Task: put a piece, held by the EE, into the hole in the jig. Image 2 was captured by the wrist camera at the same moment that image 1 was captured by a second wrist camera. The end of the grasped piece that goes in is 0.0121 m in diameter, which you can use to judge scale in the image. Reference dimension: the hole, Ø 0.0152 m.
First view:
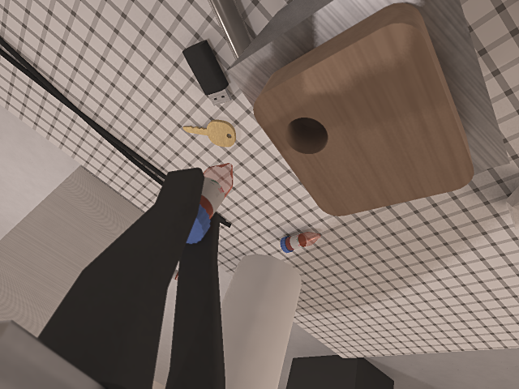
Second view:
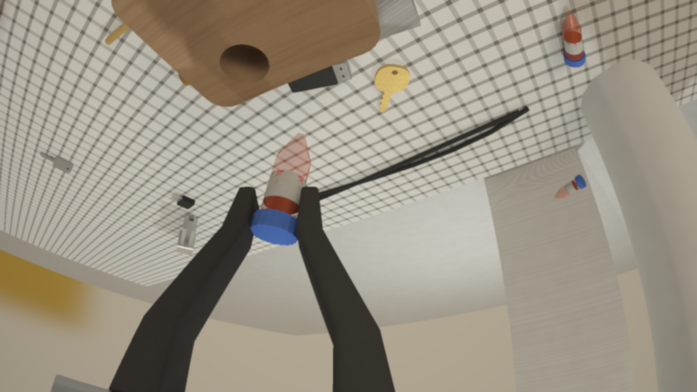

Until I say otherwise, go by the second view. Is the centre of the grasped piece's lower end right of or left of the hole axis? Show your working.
Leading end at (300, 135), hole at (244, 64)
Gap along the axis ≈ 1.4 mm
Pushed straight in, it lands at (301, 132)
Its miss has a component of 67.4 px right
Scale that way ≈ 3.05 px/mm
Offset = 67.4 / 3.05 = 22.1 mm
Answer: right
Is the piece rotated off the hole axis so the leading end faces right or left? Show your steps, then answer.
Leading end at (300, 135)
30 mm back along its center line: (280, 209)
If it were straight, that would be at (294, 211)
The difference has a component of 14.7 px left
At about 3.17 px/mm, that's 14.7 / 3.17 = 4.6 mm
Its back end leans asin(4.6 / 30) = 9° that way, so its leading end points right
Answer: right
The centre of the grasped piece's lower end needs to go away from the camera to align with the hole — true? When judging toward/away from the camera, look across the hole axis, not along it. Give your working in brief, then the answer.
The second view: leading end at (300, 135), hole at (244, 64)
The first view: leading end at (229, 166), hole at (306, 136)
Let g be the gap along the axis, d the offset away from the second view's camera, and s the offset to the right in the second view
s ≈ 22.1 mm
In the second view it looks 19.1 mm out along the axis: 0.66 g + 0.74 d - 0.12 s = 19.1
In the first view it looks -25.4 mm across the axis (right is positive): -0.99 d + 0.11 s = -25.4
Solving: g = 1.4 mm, d = 28.1 mm
Answer: no
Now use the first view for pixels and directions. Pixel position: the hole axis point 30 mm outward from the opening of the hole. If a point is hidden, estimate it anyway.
(285, 194)
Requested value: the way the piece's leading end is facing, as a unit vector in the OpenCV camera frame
[0.32, -0.56, 0.77]
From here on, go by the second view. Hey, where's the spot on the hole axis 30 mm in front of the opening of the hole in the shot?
(223, 143)
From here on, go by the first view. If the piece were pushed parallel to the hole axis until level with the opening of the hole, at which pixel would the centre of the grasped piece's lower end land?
(230, 163)
